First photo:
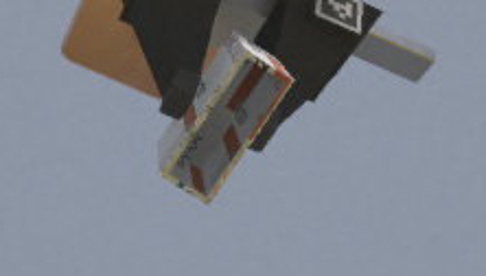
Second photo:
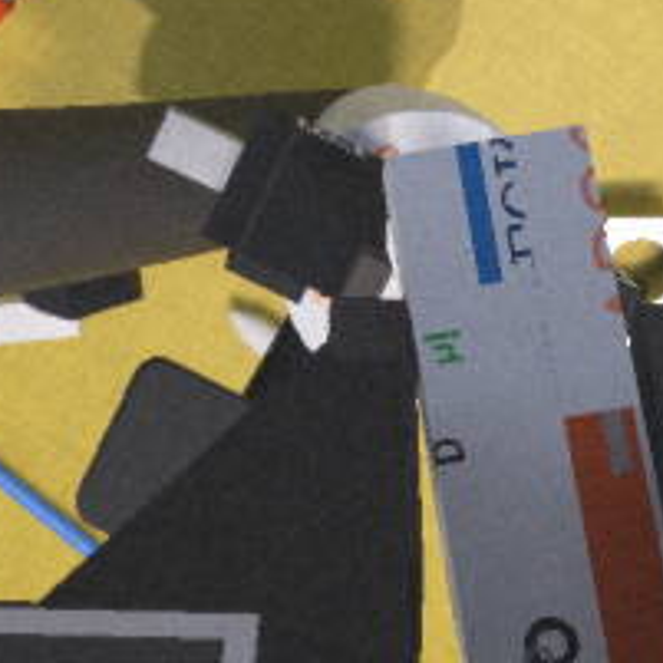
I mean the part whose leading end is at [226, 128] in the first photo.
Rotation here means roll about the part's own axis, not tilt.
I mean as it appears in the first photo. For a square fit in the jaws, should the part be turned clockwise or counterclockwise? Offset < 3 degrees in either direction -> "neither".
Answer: counterclockwise

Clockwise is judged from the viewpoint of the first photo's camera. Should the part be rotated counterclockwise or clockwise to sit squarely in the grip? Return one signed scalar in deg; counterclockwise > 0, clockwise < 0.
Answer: 10

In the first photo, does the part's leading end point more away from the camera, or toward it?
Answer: toward

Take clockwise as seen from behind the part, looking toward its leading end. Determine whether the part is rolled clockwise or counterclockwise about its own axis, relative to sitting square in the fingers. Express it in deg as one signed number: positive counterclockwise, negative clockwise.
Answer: 10
